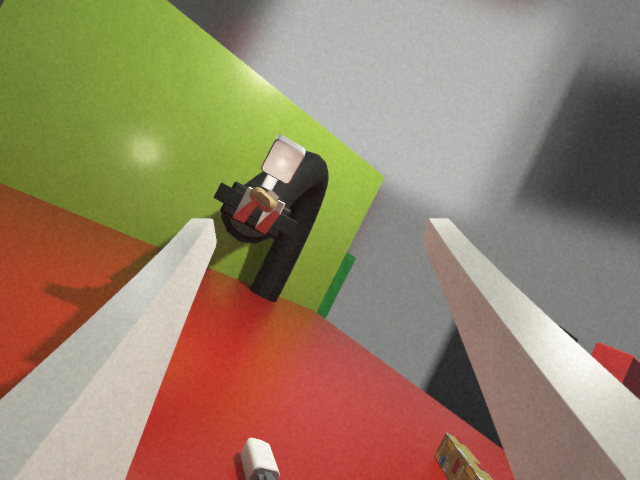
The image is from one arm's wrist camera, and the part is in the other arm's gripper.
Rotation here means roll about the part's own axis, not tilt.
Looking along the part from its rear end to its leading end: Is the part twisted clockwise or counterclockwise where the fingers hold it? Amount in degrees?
counterclockwise, 16°
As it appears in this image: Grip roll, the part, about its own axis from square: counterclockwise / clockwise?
clockwise
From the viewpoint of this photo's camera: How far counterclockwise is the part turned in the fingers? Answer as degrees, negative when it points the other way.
-16
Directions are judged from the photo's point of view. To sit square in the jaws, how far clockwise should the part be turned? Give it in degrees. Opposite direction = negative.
-16
